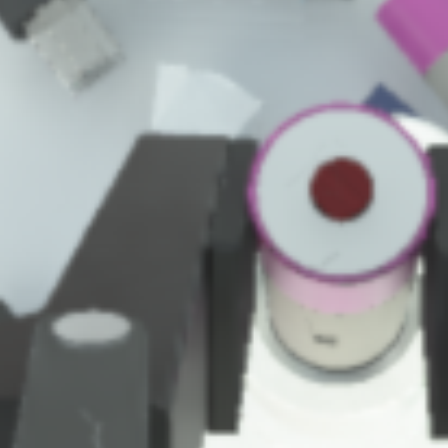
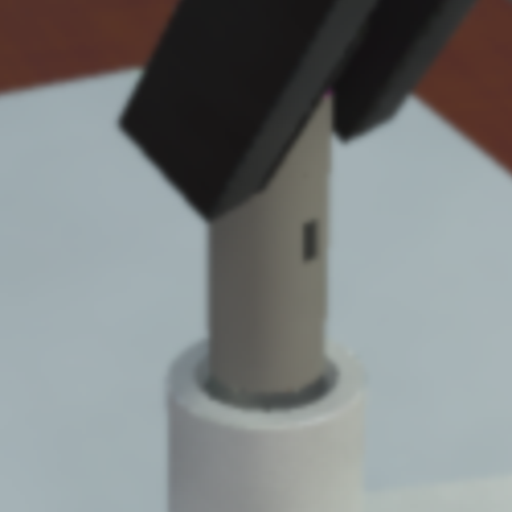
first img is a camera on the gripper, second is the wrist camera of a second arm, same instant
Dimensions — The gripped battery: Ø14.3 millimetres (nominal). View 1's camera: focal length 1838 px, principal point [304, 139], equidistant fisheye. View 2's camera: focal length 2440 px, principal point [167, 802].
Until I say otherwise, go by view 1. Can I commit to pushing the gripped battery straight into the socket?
Yes. It's lined up and straight, so push it straight in.
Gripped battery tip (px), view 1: [337, 299]
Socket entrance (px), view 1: [337, 300]
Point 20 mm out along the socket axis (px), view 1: [338, 265]
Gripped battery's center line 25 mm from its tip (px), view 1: [339, 253]
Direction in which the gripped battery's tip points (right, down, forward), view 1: [0.01, 0.25, 0.97]
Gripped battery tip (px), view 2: [266, 366]
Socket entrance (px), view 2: [266, 374]
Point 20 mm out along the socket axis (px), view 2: [268, 222]
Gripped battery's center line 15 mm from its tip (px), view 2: [267, 252]
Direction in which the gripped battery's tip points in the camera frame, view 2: [0.02, 0.77, 0.63]
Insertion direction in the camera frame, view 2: [0.02, 0.77, 0.64]
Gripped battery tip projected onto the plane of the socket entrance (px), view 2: [266, 374]
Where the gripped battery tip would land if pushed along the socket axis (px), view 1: [337, 300]
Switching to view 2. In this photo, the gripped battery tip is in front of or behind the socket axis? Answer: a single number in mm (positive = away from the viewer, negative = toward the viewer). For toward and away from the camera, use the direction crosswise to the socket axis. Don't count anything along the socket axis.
0.0
